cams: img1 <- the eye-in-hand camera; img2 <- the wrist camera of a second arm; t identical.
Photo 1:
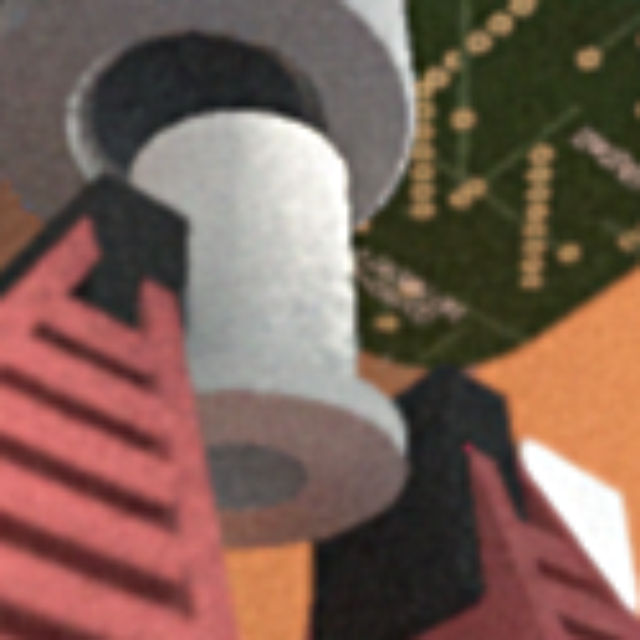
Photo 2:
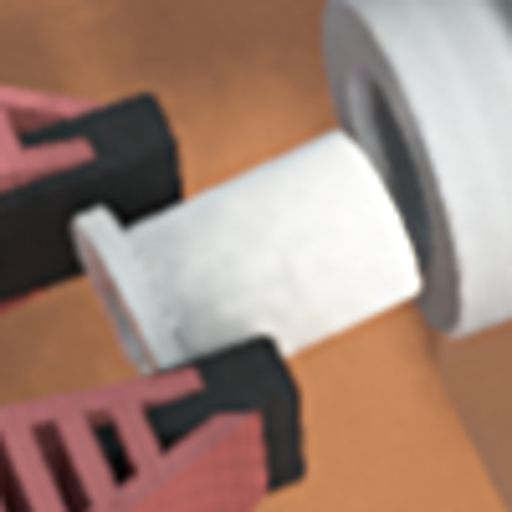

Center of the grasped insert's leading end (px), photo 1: (237, 186)
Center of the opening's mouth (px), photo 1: (196, 131)
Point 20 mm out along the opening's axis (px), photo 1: (184, 401)
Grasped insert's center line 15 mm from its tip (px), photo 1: (236, 407)
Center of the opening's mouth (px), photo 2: (390, 167)
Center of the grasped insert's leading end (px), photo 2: (374, 212)
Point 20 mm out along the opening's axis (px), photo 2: (124, 260)
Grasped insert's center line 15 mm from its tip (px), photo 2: (182, 305)
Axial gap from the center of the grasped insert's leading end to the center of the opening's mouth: 2.6 mm
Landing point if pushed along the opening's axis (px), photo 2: (408, 200)
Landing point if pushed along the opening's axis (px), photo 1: (238, 157)

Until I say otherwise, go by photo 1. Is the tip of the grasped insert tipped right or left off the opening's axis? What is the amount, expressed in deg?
Left, 1 degree

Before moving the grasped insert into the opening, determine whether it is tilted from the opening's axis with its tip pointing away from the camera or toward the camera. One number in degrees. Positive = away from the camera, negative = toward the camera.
-6

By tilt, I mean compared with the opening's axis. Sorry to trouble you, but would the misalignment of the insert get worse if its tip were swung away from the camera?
No

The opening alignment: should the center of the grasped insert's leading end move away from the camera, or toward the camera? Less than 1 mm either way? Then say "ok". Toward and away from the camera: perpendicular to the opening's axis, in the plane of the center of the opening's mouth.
Toward

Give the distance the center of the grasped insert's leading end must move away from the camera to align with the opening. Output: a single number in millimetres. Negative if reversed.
-1.9
